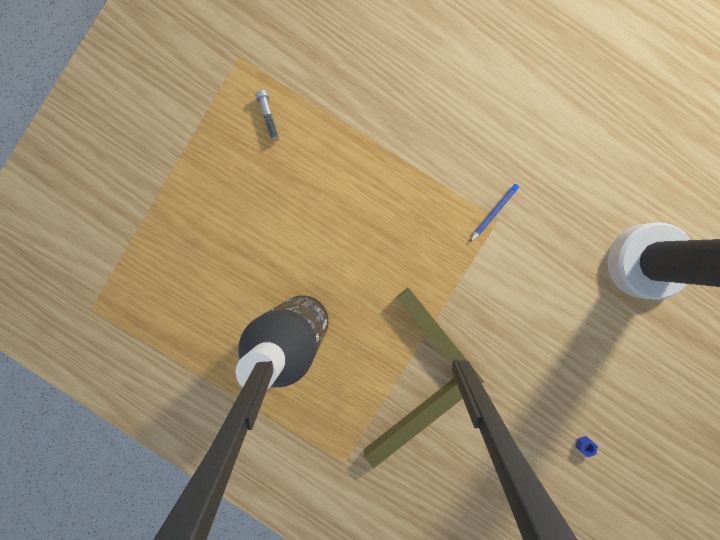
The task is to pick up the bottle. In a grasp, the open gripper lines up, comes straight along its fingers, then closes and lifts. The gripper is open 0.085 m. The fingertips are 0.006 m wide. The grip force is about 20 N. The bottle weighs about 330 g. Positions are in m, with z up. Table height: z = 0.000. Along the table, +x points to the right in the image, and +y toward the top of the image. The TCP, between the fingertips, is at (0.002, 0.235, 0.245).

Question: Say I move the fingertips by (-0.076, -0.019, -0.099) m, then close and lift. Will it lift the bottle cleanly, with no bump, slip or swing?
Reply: Yes

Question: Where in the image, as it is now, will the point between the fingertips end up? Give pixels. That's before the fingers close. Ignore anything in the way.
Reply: (264, 346)

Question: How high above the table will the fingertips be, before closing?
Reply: 0.146 m

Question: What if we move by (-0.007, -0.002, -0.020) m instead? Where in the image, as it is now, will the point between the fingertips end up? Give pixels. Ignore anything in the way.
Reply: (348, 356)

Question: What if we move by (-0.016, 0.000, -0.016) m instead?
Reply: (332, 355)
